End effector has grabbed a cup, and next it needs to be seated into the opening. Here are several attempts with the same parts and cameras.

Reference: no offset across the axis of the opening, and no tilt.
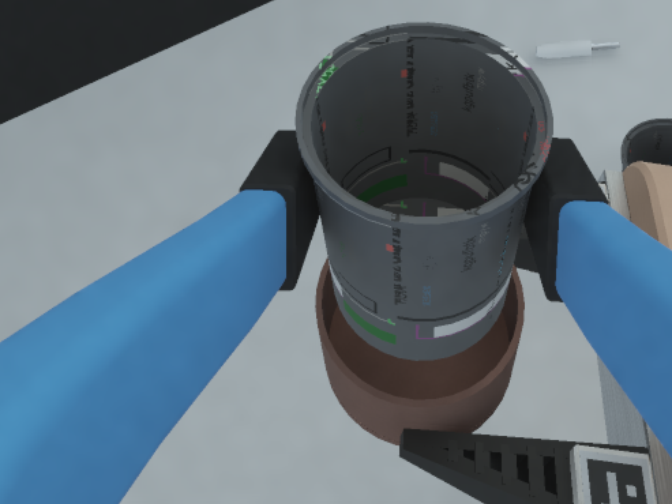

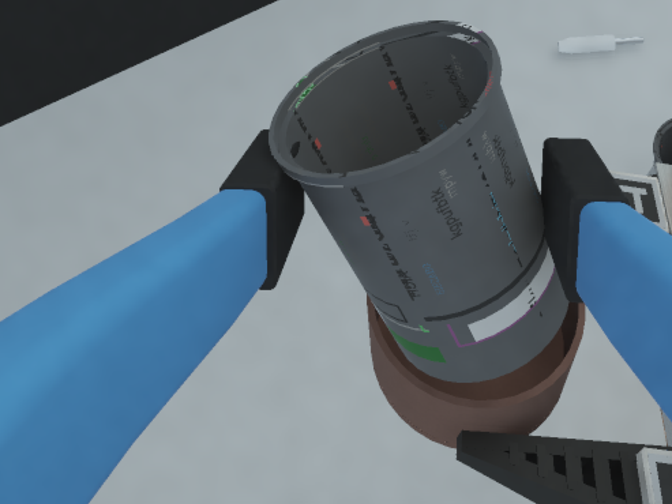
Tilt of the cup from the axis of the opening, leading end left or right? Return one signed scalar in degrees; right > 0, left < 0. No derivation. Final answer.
23.3
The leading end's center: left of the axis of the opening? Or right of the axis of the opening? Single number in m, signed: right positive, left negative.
0.001
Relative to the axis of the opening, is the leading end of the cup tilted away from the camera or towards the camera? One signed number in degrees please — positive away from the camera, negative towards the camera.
-10.6

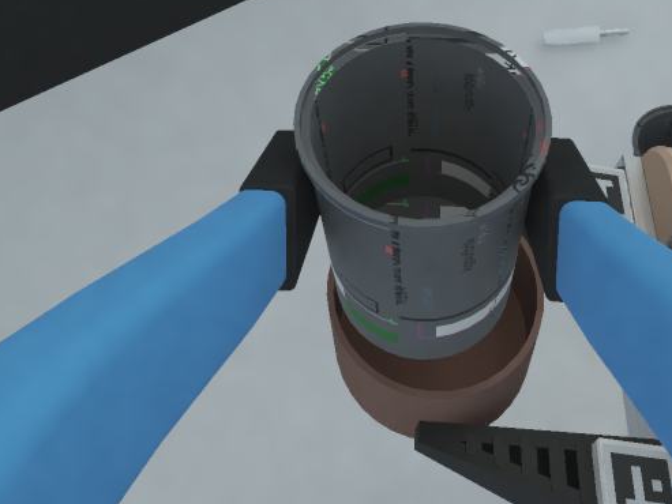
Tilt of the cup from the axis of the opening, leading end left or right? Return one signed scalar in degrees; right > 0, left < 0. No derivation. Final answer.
1.0
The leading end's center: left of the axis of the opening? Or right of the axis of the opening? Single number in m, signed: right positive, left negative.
-0.003
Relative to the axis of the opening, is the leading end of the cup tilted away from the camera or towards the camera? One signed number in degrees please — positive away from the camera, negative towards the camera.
0.0

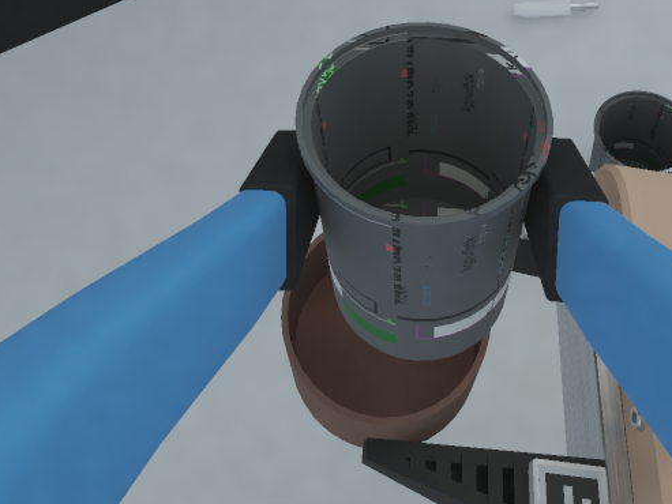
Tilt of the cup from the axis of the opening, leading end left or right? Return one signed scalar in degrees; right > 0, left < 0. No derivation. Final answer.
2.9
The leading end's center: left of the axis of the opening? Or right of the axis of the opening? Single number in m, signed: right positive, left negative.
0.007
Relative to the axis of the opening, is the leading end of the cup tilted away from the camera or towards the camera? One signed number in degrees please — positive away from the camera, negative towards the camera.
-5.9

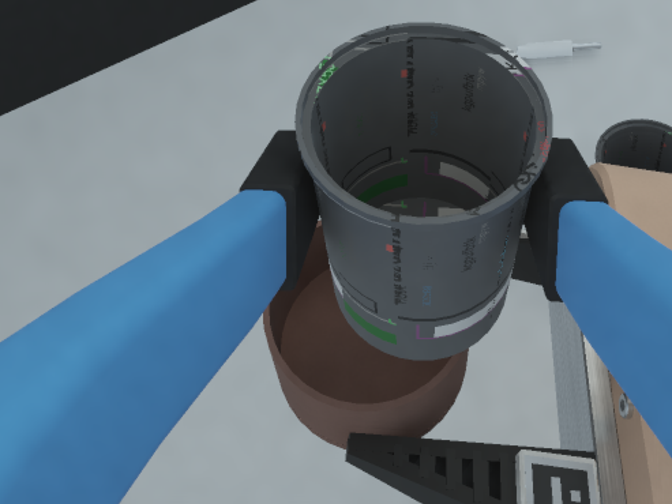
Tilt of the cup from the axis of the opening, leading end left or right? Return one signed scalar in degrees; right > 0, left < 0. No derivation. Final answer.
0.1
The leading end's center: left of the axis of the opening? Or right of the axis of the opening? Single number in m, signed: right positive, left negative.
0.012
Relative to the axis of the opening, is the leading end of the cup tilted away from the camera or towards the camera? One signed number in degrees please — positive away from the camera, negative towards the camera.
0.1
